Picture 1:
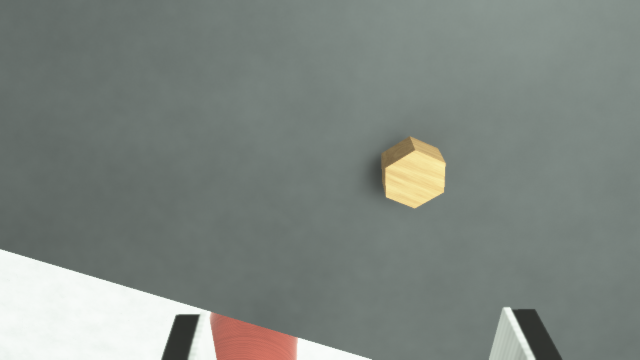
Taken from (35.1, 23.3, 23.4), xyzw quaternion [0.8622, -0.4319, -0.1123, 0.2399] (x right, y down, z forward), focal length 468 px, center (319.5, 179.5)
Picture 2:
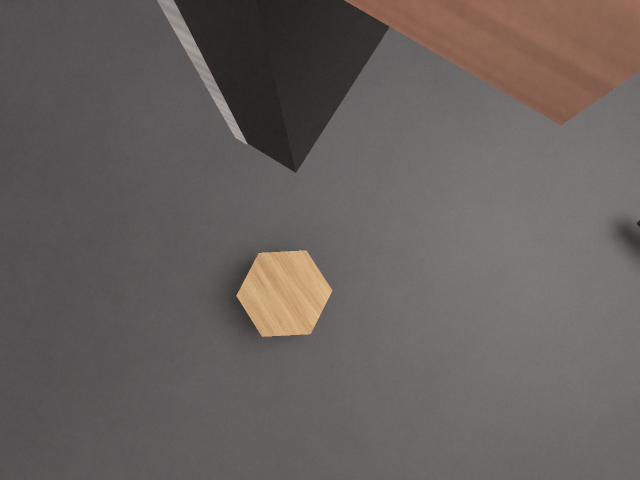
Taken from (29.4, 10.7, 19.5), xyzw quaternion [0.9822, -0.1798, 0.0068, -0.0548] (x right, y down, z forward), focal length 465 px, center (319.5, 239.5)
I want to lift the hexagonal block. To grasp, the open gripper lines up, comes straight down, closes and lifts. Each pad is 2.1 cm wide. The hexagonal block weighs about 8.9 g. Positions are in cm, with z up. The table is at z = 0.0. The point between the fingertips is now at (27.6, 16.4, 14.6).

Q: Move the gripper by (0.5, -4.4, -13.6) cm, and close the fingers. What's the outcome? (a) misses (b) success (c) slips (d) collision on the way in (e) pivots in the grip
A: b

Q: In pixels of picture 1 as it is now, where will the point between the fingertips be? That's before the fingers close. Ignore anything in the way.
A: (402, 165)

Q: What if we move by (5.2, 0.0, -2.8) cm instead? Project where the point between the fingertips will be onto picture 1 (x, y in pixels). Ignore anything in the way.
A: (463, 153)

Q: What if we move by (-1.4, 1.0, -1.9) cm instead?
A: (296, 297)
